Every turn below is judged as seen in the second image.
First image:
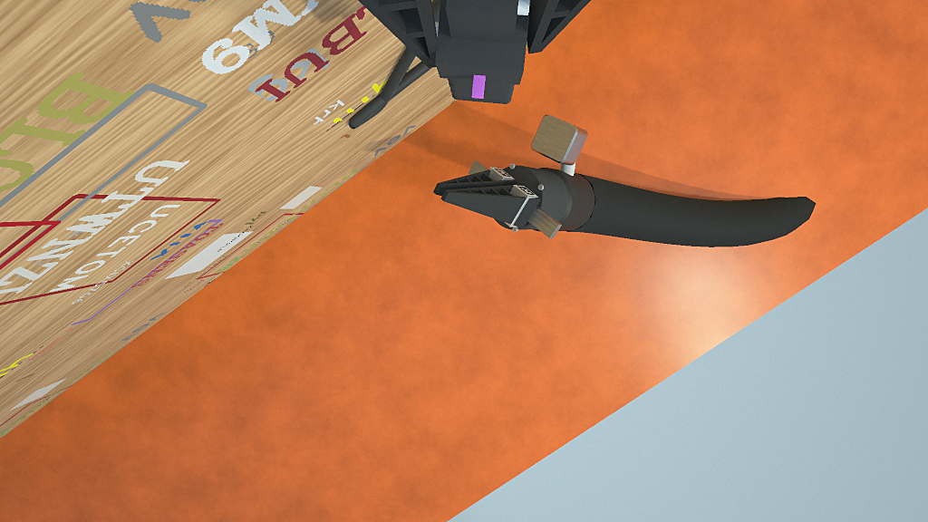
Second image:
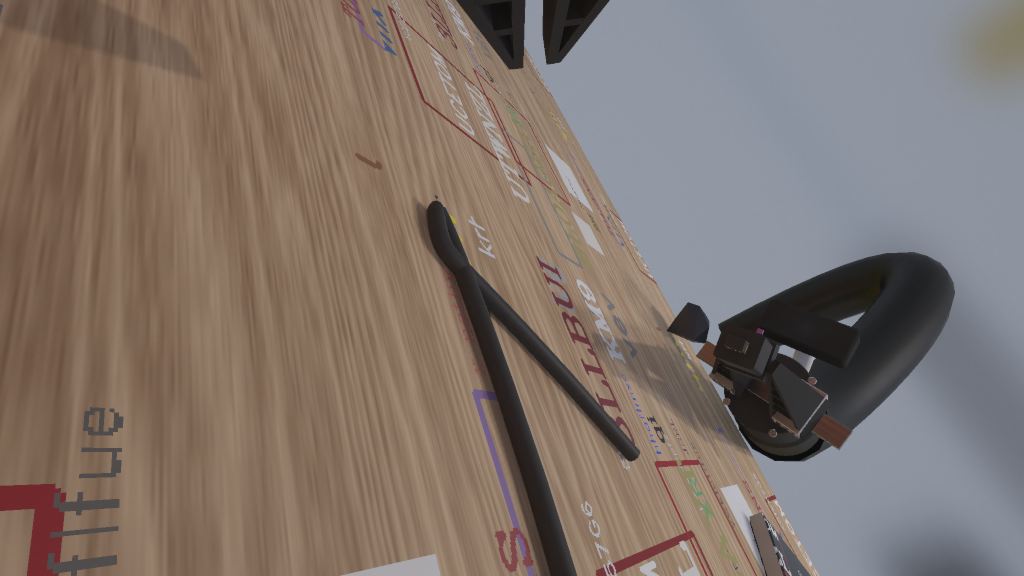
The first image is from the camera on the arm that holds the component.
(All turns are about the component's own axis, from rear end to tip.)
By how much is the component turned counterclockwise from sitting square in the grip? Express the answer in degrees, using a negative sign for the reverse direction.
13
